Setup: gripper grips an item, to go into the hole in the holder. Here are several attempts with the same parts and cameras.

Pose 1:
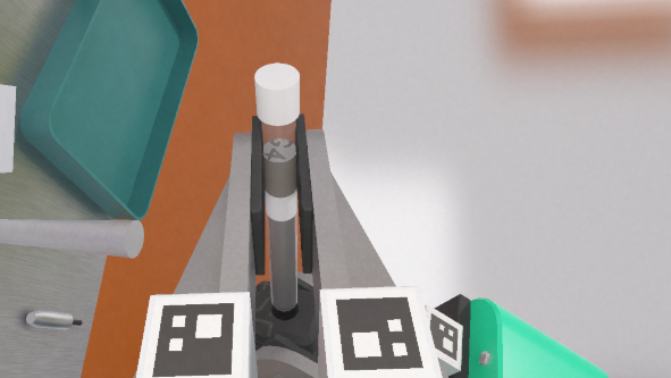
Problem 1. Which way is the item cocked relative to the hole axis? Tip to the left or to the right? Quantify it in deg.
0 degrees
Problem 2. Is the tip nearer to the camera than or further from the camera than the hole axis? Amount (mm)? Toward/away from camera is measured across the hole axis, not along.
0 mm
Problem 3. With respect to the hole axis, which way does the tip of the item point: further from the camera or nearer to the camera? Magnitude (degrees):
0 degrees
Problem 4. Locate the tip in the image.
[284, 300]
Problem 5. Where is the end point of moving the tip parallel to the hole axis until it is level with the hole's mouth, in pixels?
[284, 307]

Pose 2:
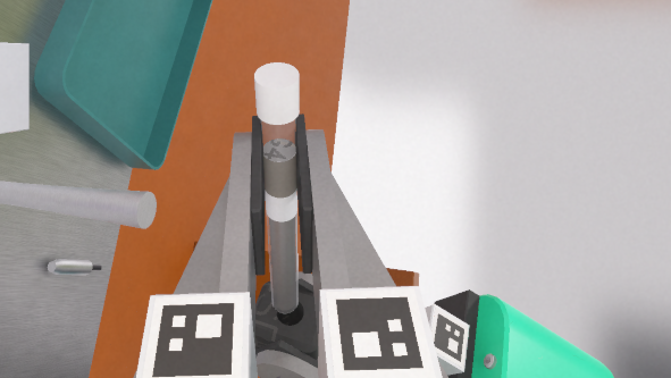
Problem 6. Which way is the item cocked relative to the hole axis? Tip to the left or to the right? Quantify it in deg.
left, 1 degree
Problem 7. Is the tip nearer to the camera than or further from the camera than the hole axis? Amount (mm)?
further, 1 mm
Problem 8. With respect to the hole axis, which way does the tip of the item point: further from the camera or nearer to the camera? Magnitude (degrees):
nearer, 8 degrees
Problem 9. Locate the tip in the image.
[285, 302]
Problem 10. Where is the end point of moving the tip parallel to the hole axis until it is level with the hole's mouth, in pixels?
[285, 309]

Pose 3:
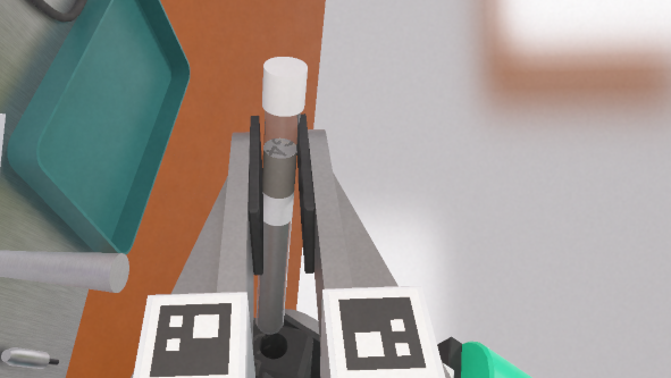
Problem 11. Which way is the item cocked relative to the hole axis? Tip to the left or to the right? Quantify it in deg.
left, 2 degrees
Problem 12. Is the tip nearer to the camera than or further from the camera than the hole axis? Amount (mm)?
further, 1 mm
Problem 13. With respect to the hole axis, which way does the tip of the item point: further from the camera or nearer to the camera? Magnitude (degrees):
nearer, 4 degrees
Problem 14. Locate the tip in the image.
[269, 323]
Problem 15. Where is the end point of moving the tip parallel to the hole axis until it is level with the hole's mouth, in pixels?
[269, 343]
